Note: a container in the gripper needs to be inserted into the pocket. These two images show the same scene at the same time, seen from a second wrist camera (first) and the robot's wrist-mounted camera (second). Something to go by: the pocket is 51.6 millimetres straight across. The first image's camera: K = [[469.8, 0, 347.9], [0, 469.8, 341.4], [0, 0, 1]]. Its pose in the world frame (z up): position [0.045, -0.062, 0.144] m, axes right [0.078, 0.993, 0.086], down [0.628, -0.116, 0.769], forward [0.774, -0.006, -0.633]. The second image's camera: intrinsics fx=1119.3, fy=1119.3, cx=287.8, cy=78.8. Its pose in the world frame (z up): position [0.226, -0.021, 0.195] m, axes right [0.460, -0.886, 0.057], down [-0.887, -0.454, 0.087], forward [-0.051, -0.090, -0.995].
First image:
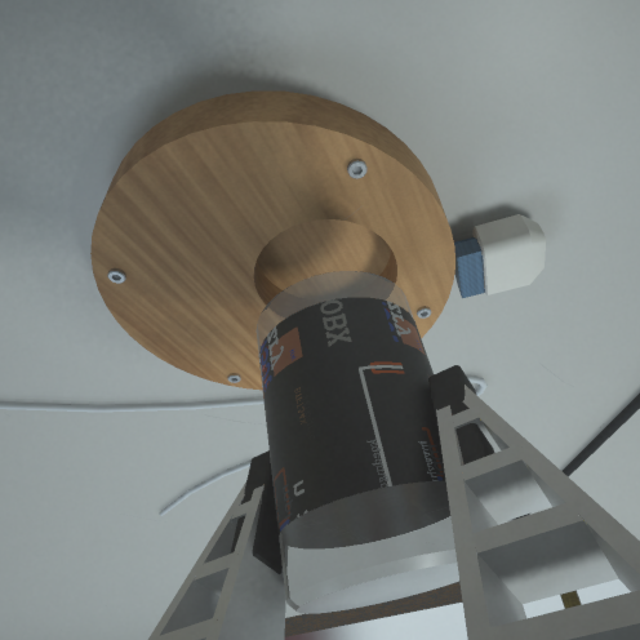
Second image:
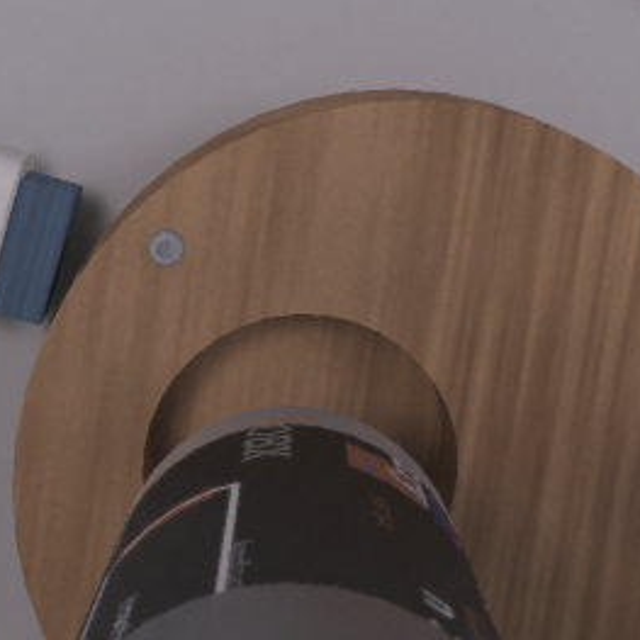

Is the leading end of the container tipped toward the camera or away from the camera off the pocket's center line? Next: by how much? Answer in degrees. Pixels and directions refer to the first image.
toward, 5°

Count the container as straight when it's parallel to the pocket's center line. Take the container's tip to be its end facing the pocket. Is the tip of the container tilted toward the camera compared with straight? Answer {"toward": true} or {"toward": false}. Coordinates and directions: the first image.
{"toward": true}

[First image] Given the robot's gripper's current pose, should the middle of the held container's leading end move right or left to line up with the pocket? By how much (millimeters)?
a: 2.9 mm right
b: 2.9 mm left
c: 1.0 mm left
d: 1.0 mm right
c

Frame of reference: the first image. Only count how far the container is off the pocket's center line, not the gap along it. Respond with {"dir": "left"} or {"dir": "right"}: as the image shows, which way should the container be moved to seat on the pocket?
{"dir": "left"}

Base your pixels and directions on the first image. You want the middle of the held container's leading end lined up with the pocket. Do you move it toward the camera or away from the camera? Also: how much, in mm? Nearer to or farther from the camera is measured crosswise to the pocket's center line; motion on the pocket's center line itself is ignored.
away, 5.5 mm

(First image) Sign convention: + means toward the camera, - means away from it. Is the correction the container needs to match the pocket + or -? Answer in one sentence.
The correction is -.

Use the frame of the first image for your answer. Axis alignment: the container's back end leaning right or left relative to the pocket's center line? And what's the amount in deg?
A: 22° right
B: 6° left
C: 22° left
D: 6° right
D

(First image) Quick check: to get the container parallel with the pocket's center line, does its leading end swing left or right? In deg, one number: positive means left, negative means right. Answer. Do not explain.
-6
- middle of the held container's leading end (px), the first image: [332, 320]
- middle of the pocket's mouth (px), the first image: [326, 279]
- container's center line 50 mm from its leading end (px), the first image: [367, 471]
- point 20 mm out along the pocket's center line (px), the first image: [329, 320]
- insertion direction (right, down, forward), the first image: [-0.09, -0.77, 0.63]
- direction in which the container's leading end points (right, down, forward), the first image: [-0.20, -0.80, 0.56]
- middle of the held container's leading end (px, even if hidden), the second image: [288, 575]
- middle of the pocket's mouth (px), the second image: [301, 468]
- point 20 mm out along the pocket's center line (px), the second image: [310, 528]
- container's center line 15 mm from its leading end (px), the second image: [288, 623]
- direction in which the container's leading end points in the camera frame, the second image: [0.00, 0.04, 1.00]
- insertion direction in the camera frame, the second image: [-0.06, -0.09, 0.99]
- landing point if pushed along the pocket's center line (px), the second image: [279, 494]
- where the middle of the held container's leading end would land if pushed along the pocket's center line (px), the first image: [328, 267]

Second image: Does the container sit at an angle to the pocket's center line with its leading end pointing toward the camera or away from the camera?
away

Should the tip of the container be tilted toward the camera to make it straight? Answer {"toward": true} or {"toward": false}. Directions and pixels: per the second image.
{"toward": true}
